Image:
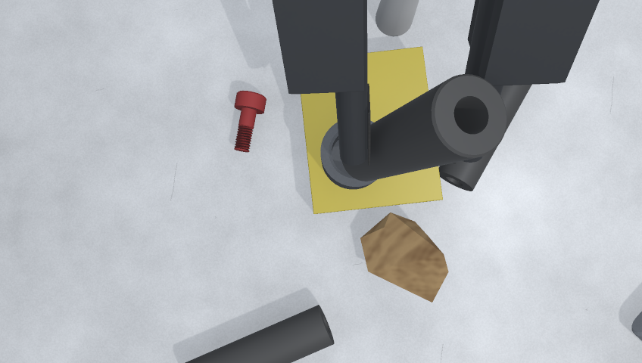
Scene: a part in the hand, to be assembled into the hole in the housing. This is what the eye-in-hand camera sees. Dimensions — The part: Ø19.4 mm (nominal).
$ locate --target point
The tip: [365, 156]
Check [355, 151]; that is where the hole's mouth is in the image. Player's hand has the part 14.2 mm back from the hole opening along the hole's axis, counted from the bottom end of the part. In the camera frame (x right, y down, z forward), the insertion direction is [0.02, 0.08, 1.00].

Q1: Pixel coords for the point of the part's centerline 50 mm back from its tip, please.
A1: [426, 132]
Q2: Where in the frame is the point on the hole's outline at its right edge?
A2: [379, 151]
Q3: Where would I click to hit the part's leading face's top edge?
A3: [365, 131]
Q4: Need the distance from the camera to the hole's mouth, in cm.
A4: 18.1 cm
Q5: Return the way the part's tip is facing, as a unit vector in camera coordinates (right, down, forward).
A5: [-0.24, 0.08, 0.97]
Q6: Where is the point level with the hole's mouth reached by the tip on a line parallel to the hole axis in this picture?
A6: [362, 161]
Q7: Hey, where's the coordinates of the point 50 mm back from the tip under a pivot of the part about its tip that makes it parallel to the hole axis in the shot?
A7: [380, 131]
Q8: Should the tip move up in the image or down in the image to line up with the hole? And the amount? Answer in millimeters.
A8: Up, 4 mm
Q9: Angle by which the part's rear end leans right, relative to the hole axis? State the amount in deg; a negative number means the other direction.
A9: 15
